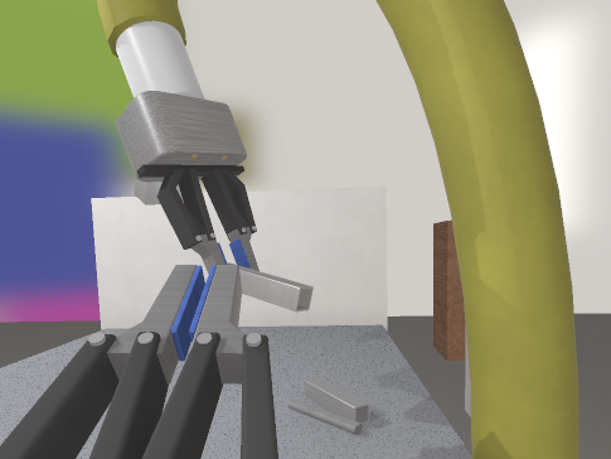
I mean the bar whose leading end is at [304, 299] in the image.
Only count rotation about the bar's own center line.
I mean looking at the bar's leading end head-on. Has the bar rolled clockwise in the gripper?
Yes

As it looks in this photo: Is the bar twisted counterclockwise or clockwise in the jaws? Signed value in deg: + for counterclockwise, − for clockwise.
-14

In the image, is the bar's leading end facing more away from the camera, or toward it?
Toward
